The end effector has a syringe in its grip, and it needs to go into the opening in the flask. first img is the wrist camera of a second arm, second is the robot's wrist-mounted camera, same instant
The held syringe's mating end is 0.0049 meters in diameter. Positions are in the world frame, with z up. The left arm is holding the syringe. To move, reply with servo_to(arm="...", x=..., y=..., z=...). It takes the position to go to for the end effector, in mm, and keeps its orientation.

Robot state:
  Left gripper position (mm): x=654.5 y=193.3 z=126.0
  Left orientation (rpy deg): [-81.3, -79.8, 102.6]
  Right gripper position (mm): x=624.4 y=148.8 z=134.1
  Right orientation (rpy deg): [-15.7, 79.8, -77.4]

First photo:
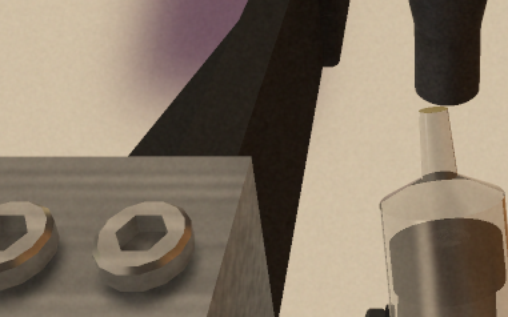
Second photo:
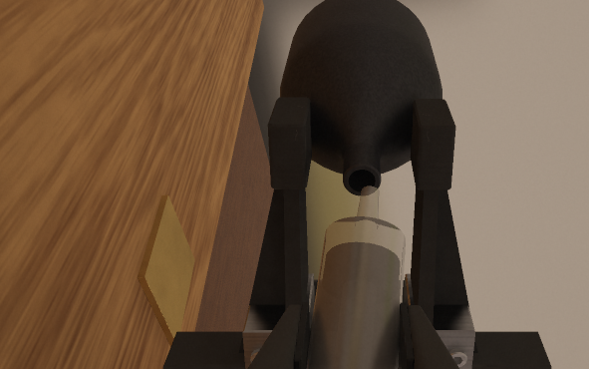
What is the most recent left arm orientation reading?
[-81.3, -79.8, 102.6]
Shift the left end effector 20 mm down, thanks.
servo_to(arm="left", x=654.5, y=193.3, z=106.0)
